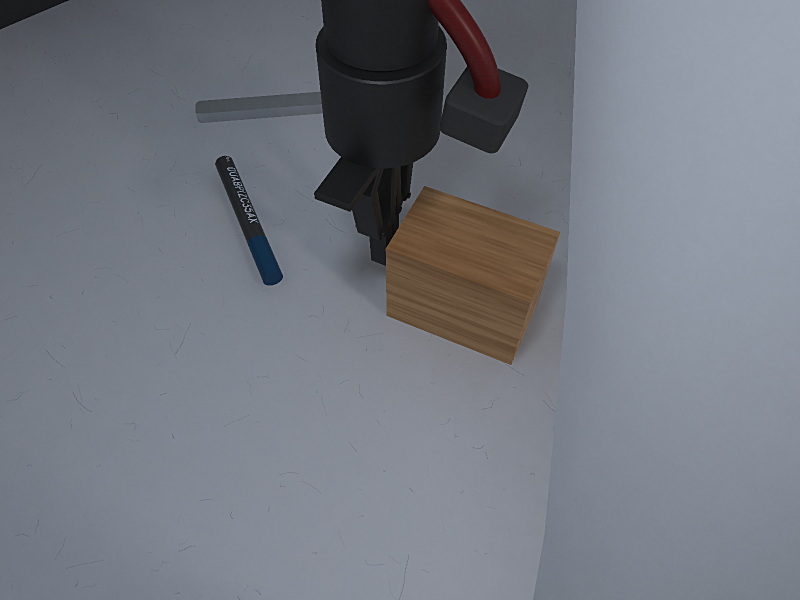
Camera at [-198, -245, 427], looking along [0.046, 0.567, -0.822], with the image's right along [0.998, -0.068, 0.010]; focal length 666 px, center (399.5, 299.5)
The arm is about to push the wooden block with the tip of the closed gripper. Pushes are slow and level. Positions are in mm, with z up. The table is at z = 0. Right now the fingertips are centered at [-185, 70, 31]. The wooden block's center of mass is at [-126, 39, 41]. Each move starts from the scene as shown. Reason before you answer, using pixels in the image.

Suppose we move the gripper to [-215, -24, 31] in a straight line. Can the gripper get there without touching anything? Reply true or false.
Path of the gripper's tip: [384, 254] to [347, 366]
Height above the table: 31 mm to 31 mm
After 28 mm, a finger hits the wooden block at [401, 222].
Answer: false

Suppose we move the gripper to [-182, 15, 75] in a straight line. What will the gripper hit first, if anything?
Path of the gripper's tip: [384, 254] to [392, 279]
Height above the table: 31 mm to 75 mm
After 18 mm, a finger hits the wooden block at [406, 214].
Answer: The wooden block
